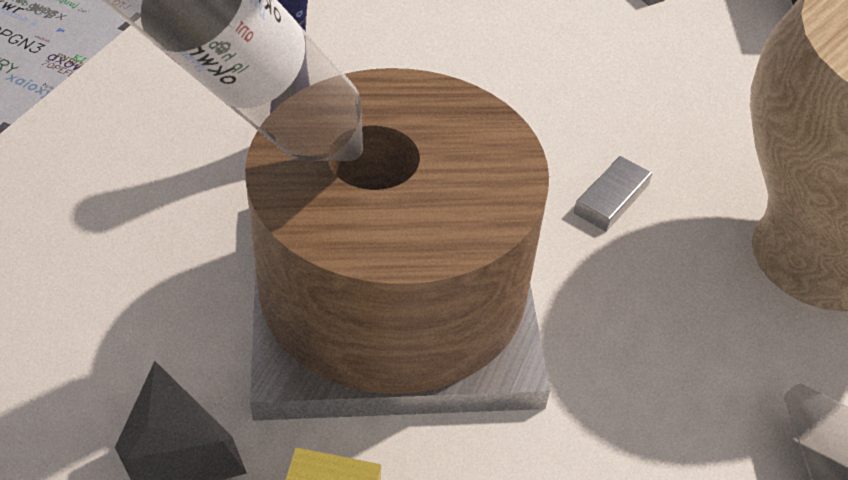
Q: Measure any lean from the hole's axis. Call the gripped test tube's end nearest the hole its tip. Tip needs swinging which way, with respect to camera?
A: Toward the camera.
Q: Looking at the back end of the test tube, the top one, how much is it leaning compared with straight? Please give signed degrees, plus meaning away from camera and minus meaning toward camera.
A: -21°
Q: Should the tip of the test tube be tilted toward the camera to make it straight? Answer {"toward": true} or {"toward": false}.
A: {"toward": true}
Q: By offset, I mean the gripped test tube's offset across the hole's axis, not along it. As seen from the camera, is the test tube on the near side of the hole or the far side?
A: far
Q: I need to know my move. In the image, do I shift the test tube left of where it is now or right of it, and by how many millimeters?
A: Right of it, 6.6 mm
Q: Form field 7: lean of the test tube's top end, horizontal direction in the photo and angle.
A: Left, 24°
